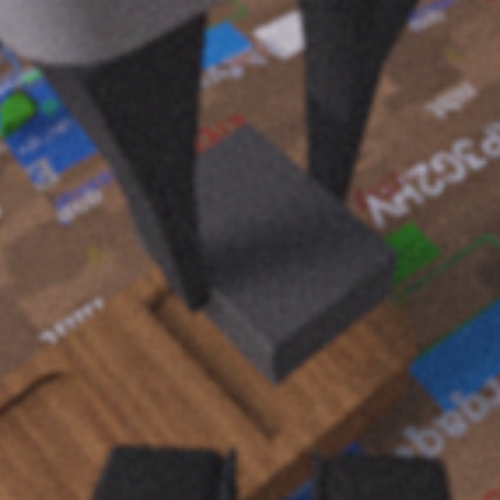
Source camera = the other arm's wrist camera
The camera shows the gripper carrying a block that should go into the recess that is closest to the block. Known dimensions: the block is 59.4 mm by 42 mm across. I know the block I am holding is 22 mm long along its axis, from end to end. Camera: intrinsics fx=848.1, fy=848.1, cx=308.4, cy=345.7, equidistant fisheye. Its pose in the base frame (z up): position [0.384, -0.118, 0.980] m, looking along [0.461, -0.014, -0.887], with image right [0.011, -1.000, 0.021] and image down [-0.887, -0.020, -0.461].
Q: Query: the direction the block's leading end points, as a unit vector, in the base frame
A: [0.00, -0.01, -1.00]
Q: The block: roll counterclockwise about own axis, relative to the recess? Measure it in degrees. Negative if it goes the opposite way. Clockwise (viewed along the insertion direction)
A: 0.0
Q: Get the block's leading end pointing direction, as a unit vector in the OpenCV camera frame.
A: [-0.01, 0.46, 0.89]
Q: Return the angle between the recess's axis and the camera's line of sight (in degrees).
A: 28.9
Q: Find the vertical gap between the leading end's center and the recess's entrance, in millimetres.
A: 33.0
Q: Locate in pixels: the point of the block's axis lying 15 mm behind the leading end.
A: (259, 239)
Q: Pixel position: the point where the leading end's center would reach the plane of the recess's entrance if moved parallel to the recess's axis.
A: (264, 327)
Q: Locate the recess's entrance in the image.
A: (261, 325)
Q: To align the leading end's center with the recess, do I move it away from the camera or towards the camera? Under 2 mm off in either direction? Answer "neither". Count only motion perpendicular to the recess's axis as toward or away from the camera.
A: neither
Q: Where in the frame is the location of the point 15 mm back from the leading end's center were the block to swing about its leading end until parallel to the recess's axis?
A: (260, 239)
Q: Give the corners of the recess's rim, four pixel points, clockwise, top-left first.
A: (148, 302), (252, 228), (379, 349), (272, 436)
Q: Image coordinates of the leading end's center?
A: (261, 270)
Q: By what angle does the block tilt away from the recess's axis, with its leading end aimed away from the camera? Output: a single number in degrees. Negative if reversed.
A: -0.1
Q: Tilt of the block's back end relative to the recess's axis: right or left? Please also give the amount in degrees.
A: 0.6° left
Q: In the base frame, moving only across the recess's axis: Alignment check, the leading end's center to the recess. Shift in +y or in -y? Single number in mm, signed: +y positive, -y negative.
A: 1.0
